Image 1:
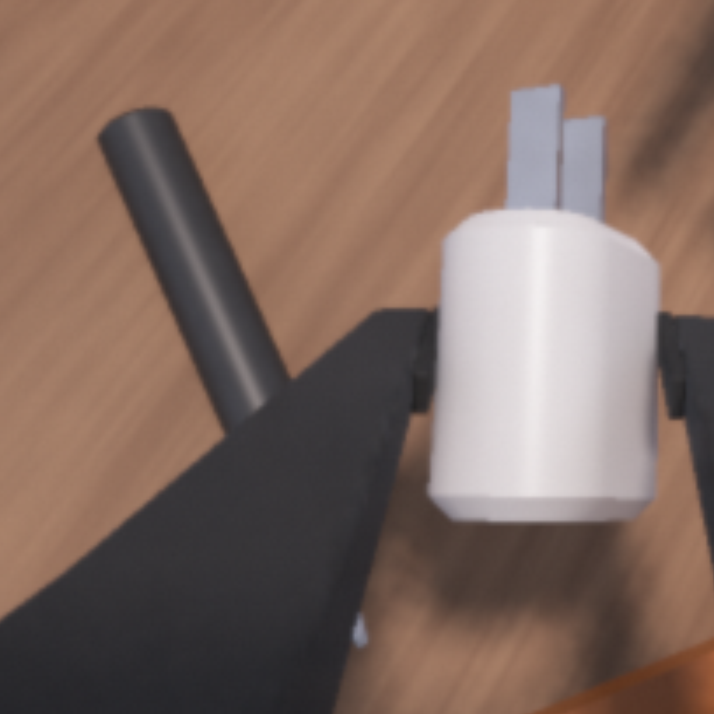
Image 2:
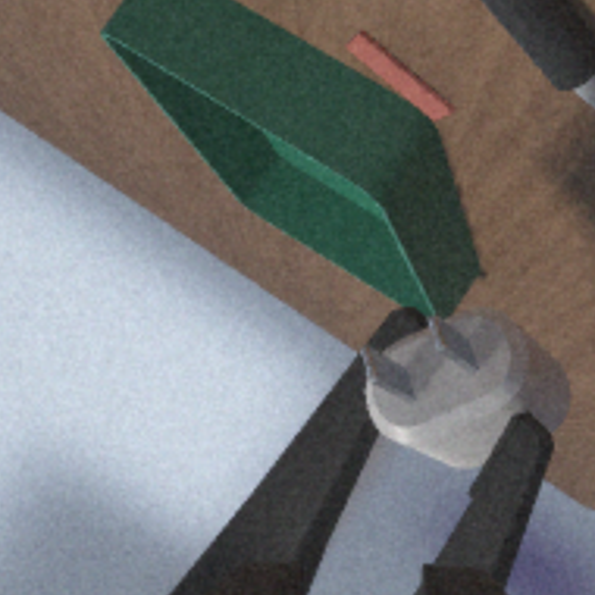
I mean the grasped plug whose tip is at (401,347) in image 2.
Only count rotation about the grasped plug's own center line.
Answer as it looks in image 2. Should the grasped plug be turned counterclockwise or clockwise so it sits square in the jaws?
counterclockwise
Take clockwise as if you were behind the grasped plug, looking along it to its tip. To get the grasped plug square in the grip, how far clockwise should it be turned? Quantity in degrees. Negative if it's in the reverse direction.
+26
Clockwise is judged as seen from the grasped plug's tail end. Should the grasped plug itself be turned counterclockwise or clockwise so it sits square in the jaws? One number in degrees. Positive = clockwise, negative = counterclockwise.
+26
